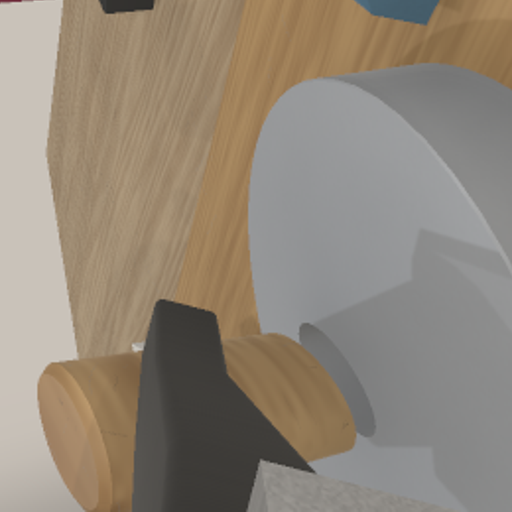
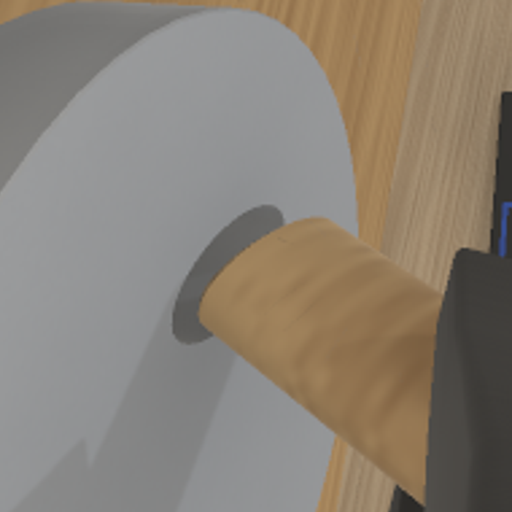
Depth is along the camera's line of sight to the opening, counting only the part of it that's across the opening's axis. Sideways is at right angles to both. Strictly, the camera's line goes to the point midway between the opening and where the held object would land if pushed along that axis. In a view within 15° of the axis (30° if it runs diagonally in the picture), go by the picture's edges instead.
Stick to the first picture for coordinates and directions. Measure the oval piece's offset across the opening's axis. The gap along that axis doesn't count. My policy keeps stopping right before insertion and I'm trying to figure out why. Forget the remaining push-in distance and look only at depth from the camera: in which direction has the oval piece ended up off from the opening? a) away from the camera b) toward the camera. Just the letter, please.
a
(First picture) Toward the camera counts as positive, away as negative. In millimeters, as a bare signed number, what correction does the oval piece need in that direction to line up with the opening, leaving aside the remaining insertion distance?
0.9
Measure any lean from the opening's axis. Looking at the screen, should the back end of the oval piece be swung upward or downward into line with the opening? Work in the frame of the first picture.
downward
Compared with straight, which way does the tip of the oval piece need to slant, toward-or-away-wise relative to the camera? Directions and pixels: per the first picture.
Toward the camera
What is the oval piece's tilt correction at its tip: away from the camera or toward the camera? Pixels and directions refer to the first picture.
The tip needs 20° toward the camera.
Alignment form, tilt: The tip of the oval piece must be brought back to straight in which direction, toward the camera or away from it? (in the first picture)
The tip must be brought back 20° toward the camera.
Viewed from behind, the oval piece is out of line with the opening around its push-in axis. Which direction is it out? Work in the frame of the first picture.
Clockwise
